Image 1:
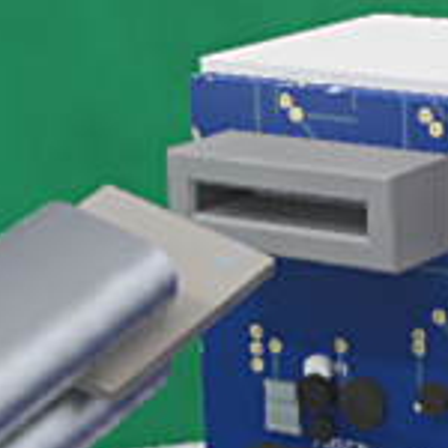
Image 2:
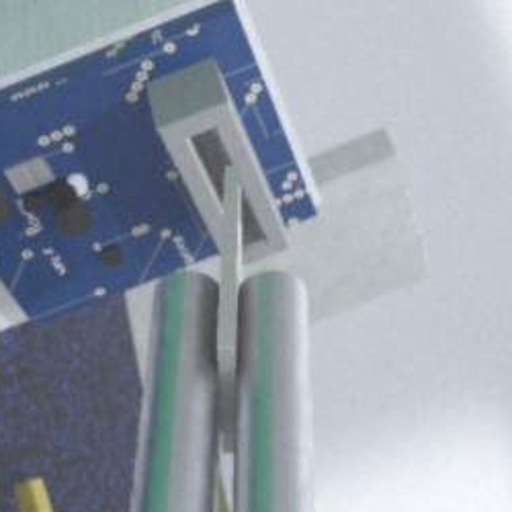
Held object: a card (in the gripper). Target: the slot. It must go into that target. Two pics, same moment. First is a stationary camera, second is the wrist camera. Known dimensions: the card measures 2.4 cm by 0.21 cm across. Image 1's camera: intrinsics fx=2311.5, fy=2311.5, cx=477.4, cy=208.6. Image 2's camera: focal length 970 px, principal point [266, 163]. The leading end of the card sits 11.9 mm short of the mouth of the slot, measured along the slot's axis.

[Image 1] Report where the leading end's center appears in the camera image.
[190, 227]
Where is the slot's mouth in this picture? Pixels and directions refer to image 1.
[276, 210]
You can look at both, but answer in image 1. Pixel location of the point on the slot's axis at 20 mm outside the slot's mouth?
[174, 246]
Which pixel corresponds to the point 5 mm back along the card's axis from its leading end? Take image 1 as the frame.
[166, 246]
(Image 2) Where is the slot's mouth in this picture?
[228, 193]
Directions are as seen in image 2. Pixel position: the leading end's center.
[234, 223]
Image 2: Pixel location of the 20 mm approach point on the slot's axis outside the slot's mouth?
[253, 276]
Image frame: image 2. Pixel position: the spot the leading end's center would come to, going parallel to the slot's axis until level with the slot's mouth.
[220, 176]
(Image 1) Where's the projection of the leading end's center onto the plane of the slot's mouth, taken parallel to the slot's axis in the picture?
[250, 207]
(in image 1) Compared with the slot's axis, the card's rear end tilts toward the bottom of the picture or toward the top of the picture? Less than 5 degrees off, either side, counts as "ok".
down
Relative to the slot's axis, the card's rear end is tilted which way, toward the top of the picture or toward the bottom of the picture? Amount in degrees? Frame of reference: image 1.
down, 12.9 degrees
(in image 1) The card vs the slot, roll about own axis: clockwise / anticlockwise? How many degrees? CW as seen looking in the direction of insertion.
clockwise, 17.6 degrees
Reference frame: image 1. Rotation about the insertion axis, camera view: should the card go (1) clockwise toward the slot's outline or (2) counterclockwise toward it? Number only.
2
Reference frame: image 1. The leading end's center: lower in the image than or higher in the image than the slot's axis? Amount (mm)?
higher, 1.4 mm
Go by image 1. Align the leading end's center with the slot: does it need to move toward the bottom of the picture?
yes
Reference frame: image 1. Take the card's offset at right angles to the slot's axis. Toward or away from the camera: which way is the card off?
Away from the camera
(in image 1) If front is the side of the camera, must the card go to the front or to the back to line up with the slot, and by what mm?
To the front, 3.6 mm.
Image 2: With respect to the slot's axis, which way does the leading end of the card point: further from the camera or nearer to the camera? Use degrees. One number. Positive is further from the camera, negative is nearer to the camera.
-3.2
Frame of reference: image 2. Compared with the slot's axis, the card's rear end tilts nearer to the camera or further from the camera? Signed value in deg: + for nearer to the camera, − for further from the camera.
-3.2
